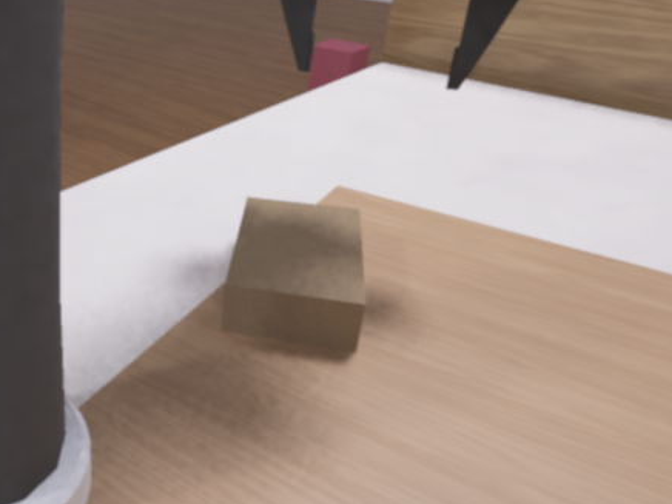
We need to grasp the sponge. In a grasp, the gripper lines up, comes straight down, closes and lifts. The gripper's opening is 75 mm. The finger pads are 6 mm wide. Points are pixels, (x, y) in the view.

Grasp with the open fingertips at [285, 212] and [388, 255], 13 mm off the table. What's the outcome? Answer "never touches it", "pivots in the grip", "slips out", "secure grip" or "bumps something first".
slips out
